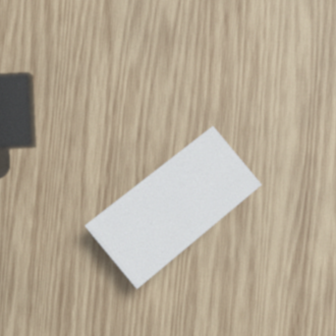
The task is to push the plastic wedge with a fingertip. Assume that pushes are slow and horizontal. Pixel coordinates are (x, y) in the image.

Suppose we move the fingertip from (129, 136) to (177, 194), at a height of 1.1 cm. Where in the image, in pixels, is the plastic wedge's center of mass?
(159, 218)

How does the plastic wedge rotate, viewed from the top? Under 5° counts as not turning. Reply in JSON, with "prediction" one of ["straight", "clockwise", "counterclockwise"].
{"prediction": "clockwise"}
